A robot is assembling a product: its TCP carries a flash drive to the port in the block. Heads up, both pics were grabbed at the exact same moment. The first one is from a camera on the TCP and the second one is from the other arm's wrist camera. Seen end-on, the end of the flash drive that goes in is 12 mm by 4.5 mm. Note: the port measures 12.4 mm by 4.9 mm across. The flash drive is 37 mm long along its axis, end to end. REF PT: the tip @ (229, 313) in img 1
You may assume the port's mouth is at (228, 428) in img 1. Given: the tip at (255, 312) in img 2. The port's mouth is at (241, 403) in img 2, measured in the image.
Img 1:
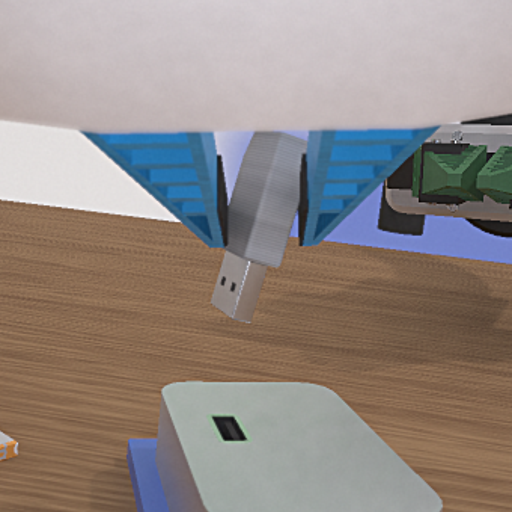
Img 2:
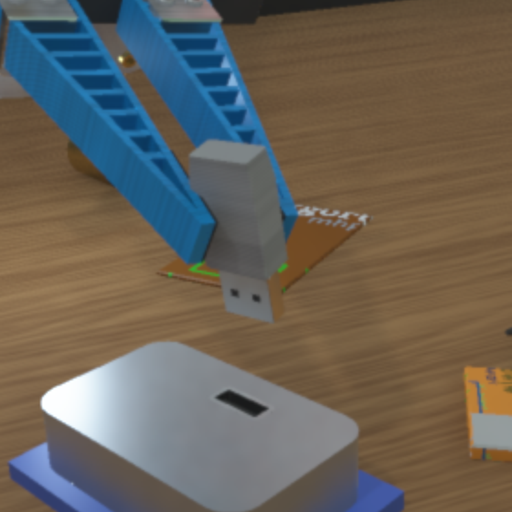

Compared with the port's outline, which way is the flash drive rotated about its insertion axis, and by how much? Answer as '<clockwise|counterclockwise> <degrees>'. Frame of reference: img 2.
counterclockwise 9
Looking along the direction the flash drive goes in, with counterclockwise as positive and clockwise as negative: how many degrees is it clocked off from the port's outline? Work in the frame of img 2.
9°
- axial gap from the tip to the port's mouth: 22.8 mm
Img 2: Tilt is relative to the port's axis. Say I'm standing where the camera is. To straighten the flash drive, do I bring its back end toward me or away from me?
Away
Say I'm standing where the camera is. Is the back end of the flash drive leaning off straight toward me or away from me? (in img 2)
Toward
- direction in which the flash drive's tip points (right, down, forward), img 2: [0.19, 0.84, 0.51]
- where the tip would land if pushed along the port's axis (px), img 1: (218, 420)
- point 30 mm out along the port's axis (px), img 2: (236, 278)
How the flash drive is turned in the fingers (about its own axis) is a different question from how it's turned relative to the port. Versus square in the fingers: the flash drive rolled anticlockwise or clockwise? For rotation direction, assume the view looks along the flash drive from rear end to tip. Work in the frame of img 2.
anticlockwise
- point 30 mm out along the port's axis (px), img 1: (244, 282)
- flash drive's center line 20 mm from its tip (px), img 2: (240, 230)
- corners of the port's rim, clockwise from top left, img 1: (210, 416), (233, 415), (247, 440), (223, 441)
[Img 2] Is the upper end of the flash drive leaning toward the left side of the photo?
Yes
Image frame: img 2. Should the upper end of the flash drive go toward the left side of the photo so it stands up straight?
No
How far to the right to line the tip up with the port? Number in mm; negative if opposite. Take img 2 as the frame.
-3.6
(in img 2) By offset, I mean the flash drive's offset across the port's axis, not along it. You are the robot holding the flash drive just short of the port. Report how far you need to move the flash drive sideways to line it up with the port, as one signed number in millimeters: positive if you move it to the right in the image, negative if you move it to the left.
-3.6 mm
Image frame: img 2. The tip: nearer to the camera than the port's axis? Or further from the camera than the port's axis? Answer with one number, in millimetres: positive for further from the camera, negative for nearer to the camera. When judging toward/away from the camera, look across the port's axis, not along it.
-1.6
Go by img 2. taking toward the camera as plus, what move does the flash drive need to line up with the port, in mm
-1.6 mm
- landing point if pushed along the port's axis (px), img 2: (258, 406)
